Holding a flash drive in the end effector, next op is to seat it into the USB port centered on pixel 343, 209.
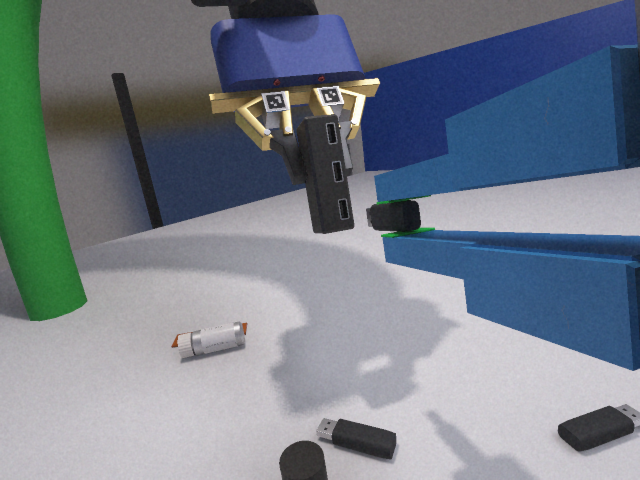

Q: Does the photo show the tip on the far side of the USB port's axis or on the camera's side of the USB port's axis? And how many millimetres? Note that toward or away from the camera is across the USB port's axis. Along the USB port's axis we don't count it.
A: 12 mm to the far side

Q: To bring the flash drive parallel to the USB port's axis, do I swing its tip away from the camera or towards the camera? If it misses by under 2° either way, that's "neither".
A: neither

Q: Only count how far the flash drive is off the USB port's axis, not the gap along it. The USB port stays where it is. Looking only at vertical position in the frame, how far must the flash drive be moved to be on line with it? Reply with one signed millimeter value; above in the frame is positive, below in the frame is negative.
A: +7 mm

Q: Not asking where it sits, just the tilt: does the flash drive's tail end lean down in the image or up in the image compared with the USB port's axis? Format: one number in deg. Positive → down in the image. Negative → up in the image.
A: 1

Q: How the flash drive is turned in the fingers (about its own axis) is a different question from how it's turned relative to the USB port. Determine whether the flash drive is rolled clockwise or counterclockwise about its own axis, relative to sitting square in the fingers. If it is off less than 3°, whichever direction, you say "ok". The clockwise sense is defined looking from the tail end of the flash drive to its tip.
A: ok

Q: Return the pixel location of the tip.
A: (370, 217)

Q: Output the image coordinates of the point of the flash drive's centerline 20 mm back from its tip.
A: (384, 216)

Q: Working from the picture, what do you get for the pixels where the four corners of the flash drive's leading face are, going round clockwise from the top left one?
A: (365, 208), (372, 207), (374, 226), (368, 227)

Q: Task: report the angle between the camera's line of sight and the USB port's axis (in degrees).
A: 19

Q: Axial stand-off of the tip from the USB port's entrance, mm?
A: 14 mm

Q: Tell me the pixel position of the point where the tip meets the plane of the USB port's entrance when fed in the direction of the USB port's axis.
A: (362, 218)
